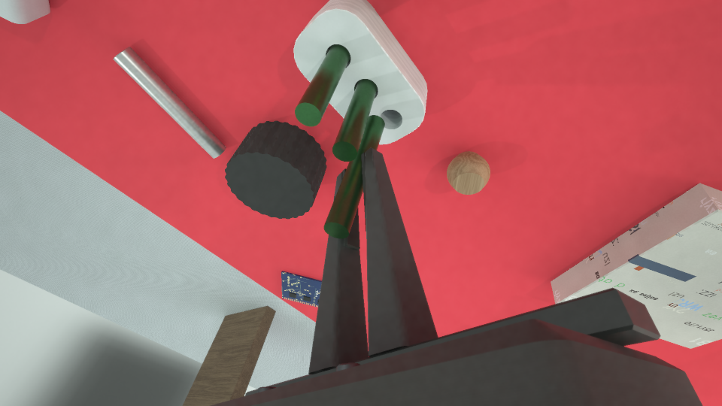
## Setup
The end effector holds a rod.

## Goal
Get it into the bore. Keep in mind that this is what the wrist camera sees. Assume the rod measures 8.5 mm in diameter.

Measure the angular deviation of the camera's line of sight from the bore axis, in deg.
33.6

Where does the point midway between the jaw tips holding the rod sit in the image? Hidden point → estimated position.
(358, 164)

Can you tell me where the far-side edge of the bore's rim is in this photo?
(388, 129)

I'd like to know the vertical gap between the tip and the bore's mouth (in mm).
5

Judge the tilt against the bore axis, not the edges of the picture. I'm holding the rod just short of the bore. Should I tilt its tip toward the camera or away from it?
Away from the camera.

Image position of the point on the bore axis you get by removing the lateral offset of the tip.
(389, 126)

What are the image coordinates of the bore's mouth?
(390, 119)

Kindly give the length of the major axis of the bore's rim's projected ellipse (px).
23

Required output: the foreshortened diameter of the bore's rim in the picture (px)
20

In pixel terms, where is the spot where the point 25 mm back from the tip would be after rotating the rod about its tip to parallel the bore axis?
(364, 160)

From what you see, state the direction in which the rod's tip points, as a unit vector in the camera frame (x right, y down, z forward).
[0.24, -0.74, 0.63]

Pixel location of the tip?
(375, 123)

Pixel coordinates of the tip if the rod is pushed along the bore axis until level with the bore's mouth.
(377, 116)

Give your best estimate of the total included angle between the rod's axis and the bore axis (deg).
4.2
